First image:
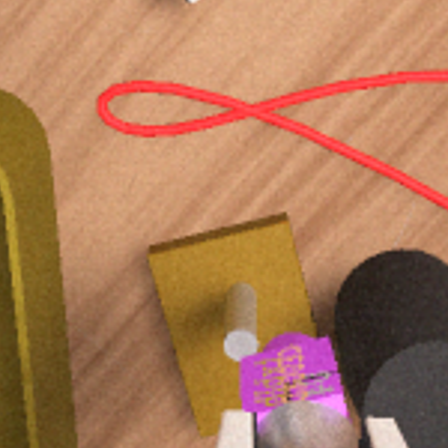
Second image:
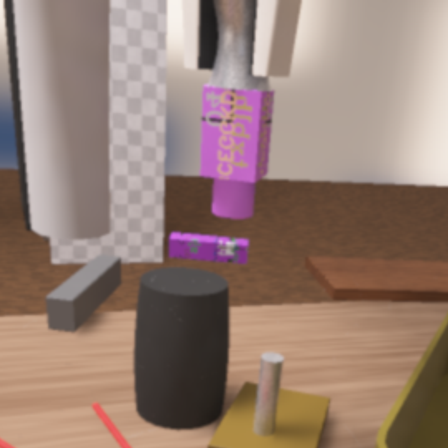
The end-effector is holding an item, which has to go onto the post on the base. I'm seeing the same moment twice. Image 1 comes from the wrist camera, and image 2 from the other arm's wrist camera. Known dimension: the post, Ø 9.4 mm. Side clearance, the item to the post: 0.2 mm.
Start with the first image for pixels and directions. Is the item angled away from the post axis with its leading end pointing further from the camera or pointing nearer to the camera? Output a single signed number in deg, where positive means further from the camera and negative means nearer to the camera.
+1
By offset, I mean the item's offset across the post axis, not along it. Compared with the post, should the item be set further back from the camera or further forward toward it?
Further back
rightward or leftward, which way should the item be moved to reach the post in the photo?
leftward
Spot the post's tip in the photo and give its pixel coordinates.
(240, 345)
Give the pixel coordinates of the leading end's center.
(292, 362)
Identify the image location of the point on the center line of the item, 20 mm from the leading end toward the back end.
(297, 404)
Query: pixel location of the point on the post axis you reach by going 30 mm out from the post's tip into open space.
(240, 396)
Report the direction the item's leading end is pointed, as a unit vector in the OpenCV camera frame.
[0.01, -0.22, 0.97]
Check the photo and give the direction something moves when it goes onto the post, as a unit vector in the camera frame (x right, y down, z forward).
[0.02, -0.24, 0.97]
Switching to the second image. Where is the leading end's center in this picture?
(232, 214)
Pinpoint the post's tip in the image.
(272, 357)
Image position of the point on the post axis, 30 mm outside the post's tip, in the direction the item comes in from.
(280, 287)
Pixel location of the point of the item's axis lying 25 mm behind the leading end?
(237, 135)
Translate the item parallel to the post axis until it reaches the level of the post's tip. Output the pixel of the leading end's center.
(221, 368)
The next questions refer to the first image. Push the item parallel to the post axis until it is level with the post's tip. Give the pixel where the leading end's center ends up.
(282, 266)
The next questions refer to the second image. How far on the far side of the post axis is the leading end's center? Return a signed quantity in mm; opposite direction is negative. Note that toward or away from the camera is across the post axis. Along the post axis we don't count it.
-15.7
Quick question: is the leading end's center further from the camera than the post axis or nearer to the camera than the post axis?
Nearer
